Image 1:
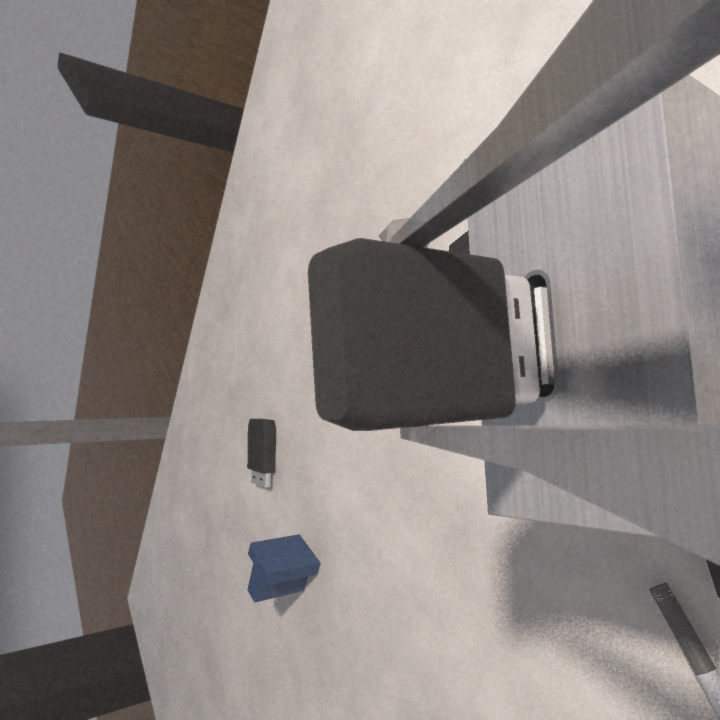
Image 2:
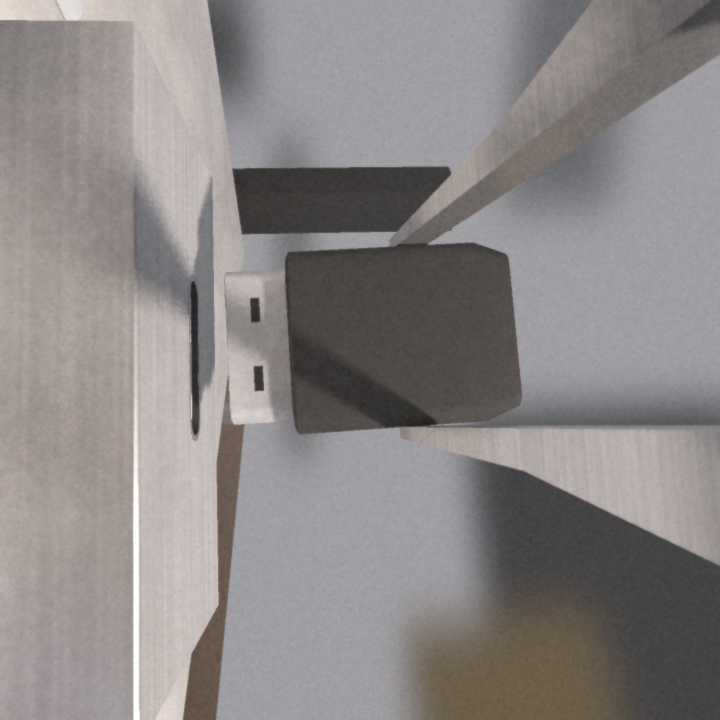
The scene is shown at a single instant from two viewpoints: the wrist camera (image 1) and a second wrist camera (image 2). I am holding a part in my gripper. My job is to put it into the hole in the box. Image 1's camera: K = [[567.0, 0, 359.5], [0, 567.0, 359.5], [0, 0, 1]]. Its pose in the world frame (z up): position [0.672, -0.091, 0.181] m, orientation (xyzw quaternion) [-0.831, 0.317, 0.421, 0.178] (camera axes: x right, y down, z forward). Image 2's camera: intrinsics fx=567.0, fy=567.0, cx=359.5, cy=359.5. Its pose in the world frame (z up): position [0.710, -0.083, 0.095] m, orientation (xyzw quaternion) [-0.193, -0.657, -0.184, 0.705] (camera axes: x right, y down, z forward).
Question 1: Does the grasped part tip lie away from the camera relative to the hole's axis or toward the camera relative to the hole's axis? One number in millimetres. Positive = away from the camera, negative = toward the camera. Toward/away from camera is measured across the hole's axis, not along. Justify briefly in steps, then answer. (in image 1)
Image 1: tip at x=524, y=339, hole at x=539, y=335
Image 2: tip at x=229, y=347, hole at x=194, y=357
Let g be the gap along the axis, d the offset away from image 1's camera, and s the offset downward in image 1
s ≈ 1.3 mm
In image 1 it looks 3.0 mm out along the axis: 0.6 g + 0.8 d - 0.01 s = 3.0
In image 2 it looks 6.3 mm out along the axis: 0.98 g + 0.21 d + 0.07 s = 6.3
Solving: g = 6.6 mm, d = -1.2 mm
Final answer: -1.2

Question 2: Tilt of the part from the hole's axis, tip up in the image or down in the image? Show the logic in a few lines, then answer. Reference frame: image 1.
Tip at x=524, y=339
50 mm back along its center line: x=339, y=334
If it were straight, that would be at x=338, y=325
The difference has a component of 9.4 px down in the image
At about 5.78 px/mm, that's 9.4 / 5.78 = 1.6 mm
Its tail end leans asin(1.6 / 50) = 2° that way, so its tip points up in the image
Final answer: up

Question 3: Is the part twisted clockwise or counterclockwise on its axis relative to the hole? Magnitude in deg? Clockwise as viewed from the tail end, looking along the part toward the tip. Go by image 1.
clockwise, 1°
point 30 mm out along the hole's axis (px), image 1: x=445, y=327
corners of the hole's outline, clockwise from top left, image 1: x=523, y=278, x=545, y=272, x=555, y=395, x=532, y=397
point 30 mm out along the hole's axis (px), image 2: x=355, y=352
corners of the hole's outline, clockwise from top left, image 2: x=189, y=278, x=197, y=286, x=199, y=433, x=191, y=434
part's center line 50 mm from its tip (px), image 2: x=493, y=331
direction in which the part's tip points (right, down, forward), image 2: [-1.00, 0.06, -0.06]
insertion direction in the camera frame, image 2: [-1.00, 0.03, -0.06]
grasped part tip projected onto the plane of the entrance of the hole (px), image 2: x=193, y=348
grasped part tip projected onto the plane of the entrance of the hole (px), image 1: x=542, y=341

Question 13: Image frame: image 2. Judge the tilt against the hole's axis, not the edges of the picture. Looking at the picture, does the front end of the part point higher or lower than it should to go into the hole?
lower

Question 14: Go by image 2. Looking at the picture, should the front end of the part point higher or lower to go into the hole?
higher
